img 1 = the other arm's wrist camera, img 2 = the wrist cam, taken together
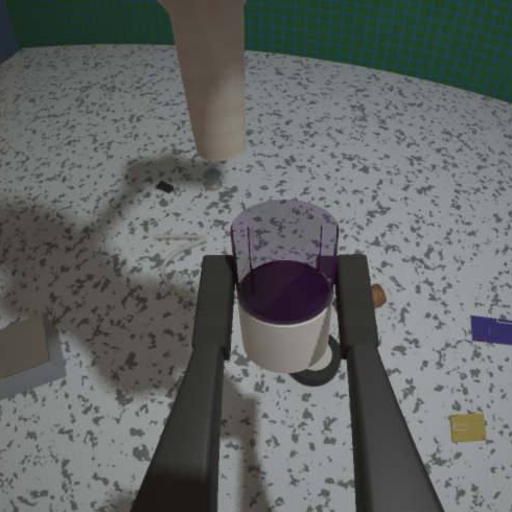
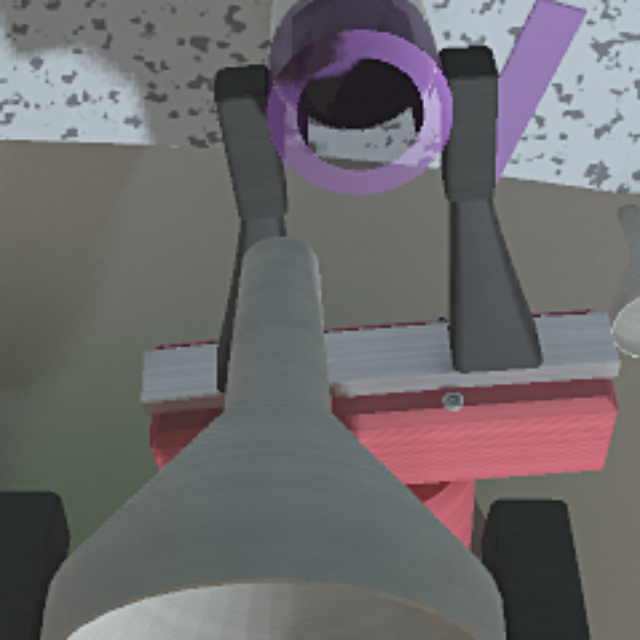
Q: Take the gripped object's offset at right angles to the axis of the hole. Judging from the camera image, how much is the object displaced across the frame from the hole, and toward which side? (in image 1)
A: 15 mm toward the left
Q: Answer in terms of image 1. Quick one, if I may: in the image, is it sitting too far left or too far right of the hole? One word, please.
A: left
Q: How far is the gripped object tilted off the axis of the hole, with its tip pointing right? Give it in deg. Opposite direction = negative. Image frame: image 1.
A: 1
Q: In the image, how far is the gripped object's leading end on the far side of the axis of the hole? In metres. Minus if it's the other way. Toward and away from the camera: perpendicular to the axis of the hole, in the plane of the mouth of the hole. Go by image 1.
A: -0.009
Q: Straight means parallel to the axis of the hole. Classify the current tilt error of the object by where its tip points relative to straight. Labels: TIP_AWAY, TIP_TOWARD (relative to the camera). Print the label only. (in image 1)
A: TIP_AWAY
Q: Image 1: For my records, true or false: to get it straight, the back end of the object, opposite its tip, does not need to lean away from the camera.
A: False
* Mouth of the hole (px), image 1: [284, 227]
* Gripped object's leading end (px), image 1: [221, 148]
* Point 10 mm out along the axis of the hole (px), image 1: [284, 198]
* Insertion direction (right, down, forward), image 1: [-0.01, 0.77, 0.64]
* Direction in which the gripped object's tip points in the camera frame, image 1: [0.01, 0.70, 0.72]
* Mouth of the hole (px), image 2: [360, 115]
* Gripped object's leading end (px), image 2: [280, 266]
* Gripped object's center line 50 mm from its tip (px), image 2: [275, 527]
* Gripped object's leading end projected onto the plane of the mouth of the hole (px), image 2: [281, 173]
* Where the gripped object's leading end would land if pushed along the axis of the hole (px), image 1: [231, 248]
